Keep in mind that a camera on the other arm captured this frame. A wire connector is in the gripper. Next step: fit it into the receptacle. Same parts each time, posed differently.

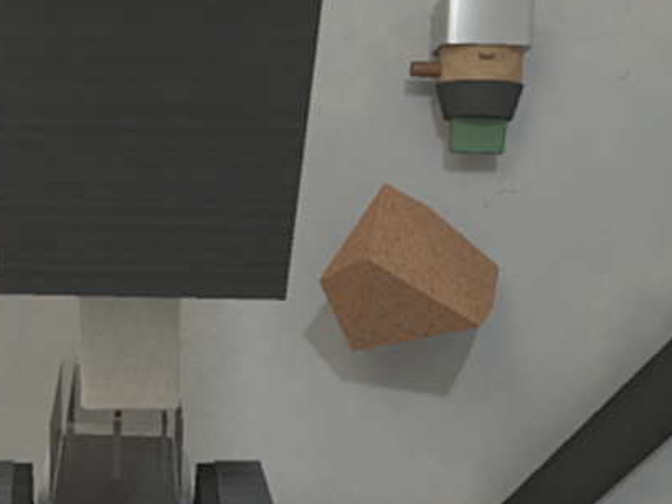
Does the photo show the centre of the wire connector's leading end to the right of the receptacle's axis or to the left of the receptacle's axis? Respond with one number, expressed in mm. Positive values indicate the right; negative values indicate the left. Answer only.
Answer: 1.2
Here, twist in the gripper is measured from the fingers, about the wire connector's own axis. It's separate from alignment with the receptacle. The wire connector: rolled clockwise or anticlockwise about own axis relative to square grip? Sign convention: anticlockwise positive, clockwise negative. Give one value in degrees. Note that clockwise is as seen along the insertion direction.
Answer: 0.5
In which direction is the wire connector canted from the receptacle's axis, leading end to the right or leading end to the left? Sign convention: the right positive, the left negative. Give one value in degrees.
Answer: 2.0

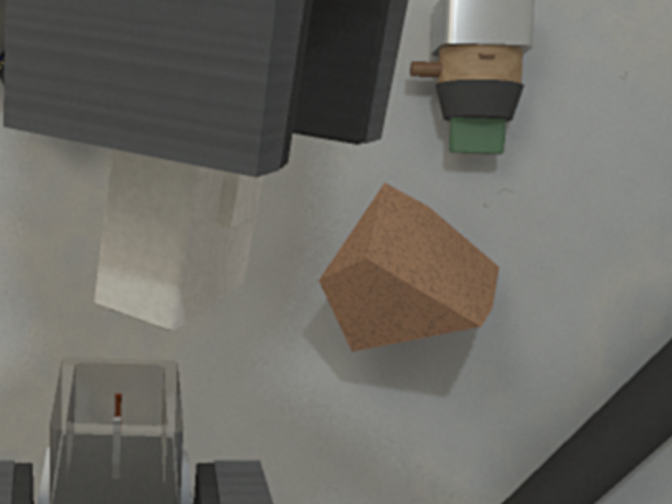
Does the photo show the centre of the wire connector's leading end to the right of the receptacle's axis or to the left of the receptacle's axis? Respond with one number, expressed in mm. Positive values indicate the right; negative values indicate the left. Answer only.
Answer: 4.7
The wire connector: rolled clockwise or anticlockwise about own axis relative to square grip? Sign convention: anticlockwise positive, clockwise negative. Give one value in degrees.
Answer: 0.5
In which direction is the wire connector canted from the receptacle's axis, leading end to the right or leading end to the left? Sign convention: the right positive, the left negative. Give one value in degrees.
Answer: -5.6

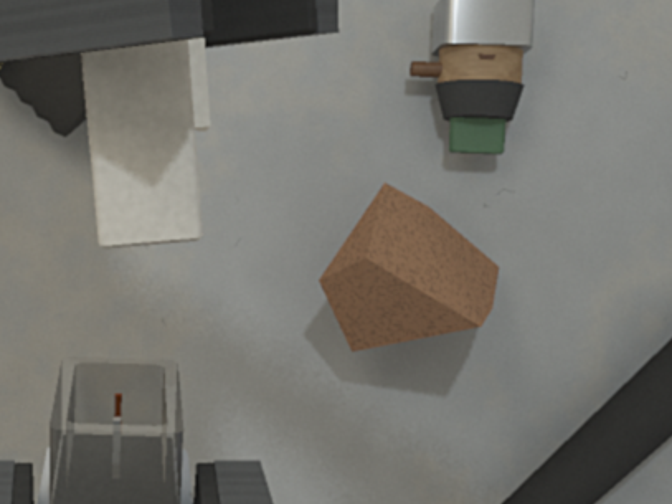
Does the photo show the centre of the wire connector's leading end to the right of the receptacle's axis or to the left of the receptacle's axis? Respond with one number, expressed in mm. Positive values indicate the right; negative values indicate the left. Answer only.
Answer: 2.6
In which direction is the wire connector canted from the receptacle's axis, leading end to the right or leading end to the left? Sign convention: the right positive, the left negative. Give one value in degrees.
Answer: 6.5
